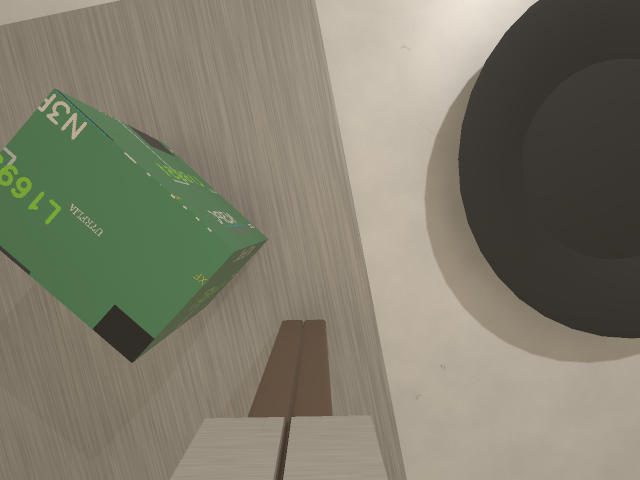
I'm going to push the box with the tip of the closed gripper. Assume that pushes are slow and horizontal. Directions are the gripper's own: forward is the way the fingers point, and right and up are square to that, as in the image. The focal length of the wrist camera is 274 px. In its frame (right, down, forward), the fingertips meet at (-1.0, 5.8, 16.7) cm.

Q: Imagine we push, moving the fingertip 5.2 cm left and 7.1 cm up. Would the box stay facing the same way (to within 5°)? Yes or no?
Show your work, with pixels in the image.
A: The push goes from (304, 335) to (213, 219).
In the image, it goes mostly up.
The center of mass is at (151, 228). Projected to the push's height, it's at (178, 226).
The push's line passes right of the center of mass.
Pushing up, right of the center of mass, turns it counterclockwise.
Answer: No

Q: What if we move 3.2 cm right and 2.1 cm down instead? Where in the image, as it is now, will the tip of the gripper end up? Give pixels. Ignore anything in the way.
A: (355, 367)

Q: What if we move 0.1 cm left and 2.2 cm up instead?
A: (301, 299)
